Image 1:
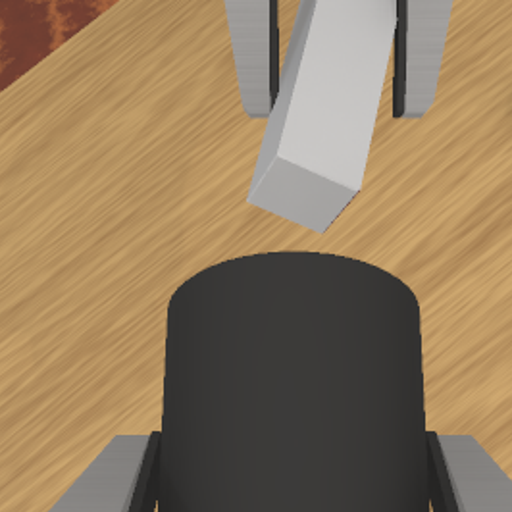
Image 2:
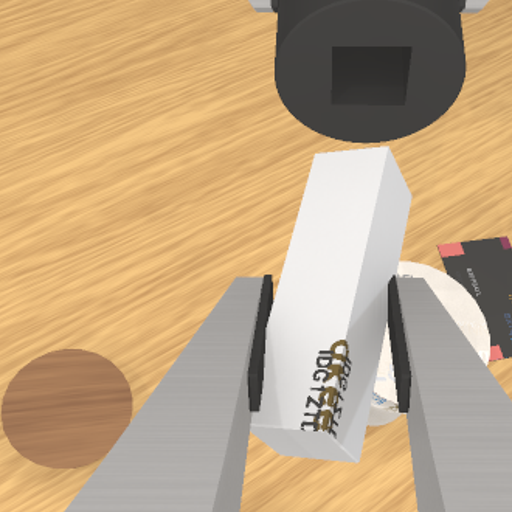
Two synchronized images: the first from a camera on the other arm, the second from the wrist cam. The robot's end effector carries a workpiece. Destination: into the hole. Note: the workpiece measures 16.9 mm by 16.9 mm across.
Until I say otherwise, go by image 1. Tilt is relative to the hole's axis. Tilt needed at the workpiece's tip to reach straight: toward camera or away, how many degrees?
Away, 2°
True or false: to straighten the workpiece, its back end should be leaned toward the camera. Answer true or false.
true
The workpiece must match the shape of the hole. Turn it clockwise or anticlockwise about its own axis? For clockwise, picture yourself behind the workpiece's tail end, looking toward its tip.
Clockwise
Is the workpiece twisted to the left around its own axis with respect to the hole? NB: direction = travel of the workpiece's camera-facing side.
No
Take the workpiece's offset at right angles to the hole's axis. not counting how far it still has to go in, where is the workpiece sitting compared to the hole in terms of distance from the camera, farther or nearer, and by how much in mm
farther, 3.0 mm
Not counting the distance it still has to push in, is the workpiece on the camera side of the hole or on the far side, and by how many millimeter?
On the far side, 3.0 mm.
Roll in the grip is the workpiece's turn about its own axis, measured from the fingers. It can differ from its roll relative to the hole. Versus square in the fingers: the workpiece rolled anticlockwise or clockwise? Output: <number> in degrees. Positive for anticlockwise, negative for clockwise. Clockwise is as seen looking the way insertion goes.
23
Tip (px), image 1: (301, 197)
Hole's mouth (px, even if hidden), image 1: (293, 314)
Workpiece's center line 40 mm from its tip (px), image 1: (339, 39)
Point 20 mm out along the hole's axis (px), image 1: (293, 217)
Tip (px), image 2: (364, 174)
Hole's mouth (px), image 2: (370, 77)
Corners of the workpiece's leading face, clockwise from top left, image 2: (315, 152), (388, 144), (412, 194), (343, 199)
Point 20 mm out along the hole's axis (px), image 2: (371, 142)
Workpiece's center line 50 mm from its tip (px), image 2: (315, 383)
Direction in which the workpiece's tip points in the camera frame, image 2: [0.21, -0.87, 0.44]
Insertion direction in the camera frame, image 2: [0.01, -0.87, 0.49]
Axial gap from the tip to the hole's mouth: 2.65 cm
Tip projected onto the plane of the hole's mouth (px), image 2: (362, 86)
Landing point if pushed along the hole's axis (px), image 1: (301, 322)
